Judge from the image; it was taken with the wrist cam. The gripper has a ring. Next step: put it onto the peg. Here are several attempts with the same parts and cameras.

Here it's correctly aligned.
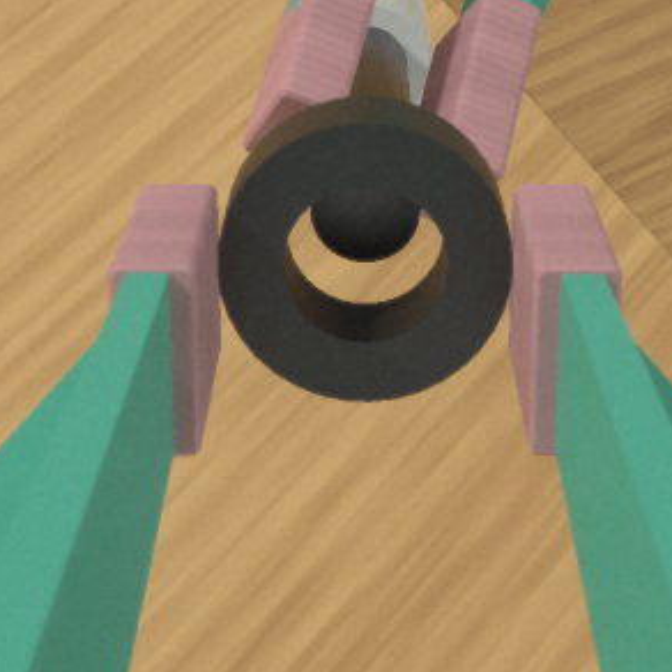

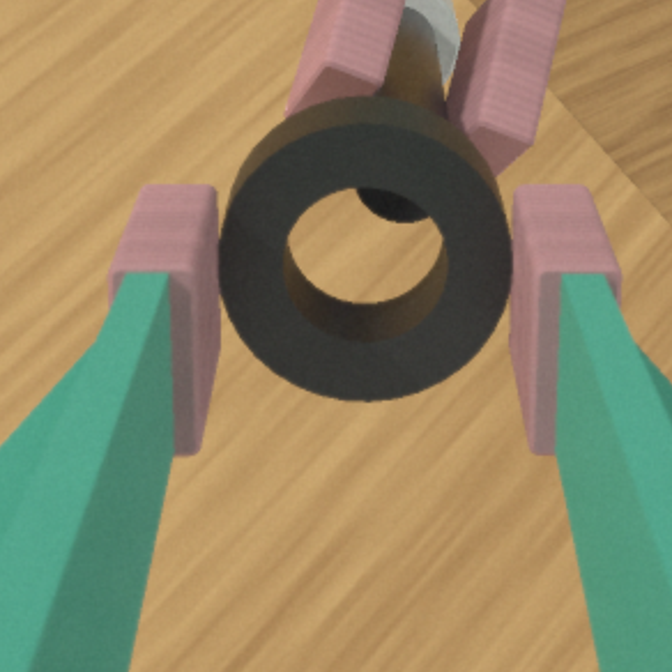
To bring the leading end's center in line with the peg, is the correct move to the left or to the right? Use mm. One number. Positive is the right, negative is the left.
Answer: 4
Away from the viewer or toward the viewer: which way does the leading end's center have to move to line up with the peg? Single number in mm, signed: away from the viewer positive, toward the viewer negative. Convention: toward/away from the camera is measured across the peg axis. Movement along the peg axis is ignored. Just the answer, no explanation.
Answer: 0
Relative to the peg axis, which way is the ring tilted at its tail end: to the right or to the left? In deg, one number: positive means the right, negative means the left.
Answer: 0
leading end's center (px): (365, 230)
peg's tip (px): (404, 173)
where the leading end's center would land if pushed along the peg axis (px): (365, 178)

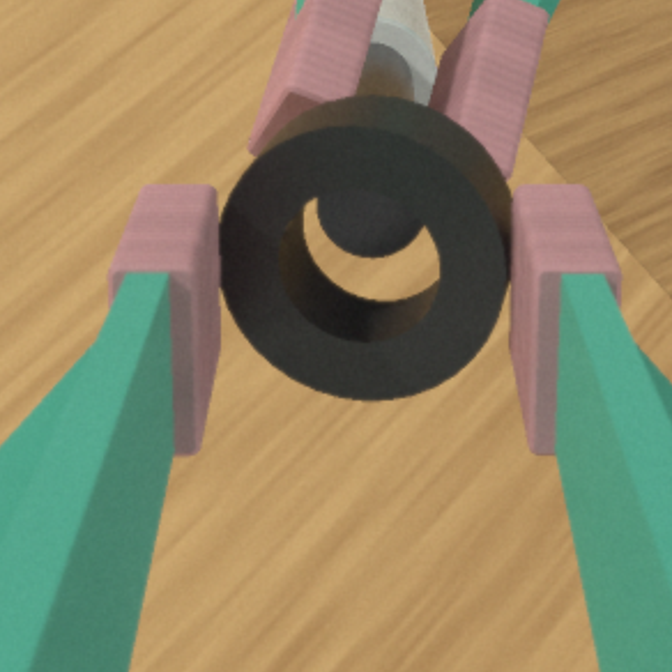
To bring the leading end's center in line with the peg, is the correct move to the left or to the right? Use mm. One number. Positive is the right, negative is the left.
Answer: -1
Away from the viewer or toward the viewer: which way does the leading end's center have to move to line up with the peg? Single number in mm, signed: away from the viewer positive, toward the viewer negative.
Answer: -1
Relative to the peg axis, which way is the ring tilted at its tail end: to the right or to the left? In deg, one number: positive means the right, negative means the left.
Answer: -12
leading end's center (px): (379, 228)
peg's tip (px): (372, 204)
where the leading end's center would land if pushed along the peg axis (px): (379, 217)

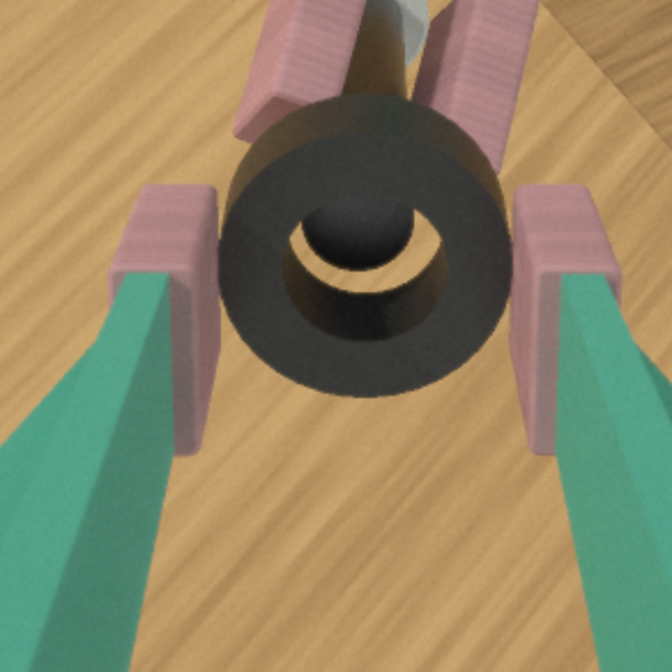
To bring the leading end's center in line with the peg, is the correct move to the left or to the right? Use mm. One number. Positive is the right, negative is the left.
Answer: -1
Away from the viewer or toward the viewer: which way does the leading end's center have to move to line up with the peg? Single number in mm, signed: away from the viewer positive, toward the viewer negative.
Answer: 1
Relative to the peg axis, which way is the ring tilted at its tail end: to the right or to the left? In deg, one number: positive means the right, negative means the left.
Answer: 0
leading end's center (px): (365, 223)
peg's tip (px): (357, 221)
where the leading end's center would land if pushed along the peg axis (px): (365, 215)

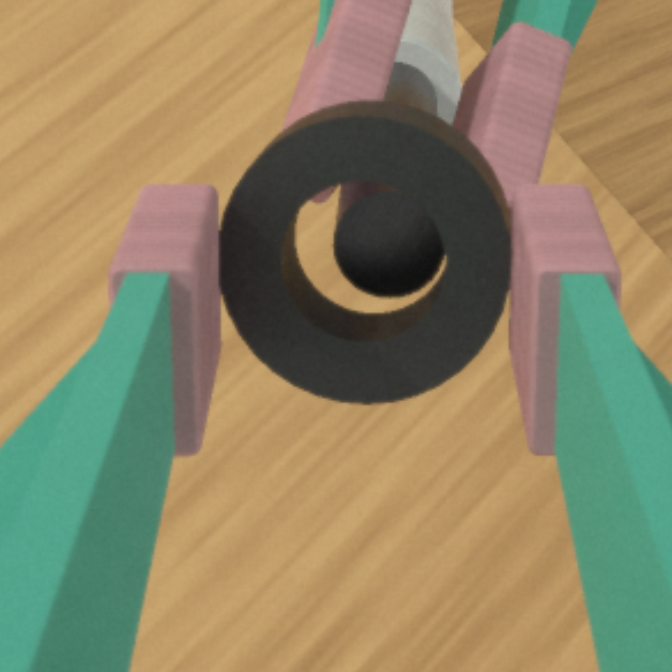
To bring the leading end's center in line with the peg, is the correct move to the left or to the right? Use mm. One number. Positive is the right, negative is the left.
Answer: 2
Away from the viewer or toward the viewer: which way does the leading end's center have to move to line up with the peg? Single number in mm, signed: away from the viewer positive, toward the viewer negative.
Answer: 1
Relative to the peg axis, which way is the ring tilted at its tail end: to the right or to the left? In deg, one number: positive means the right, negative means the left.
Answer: -4
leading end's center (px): (372, 237)
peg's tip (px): (389, 245)
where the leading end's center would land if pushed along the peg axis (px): (372, 233)
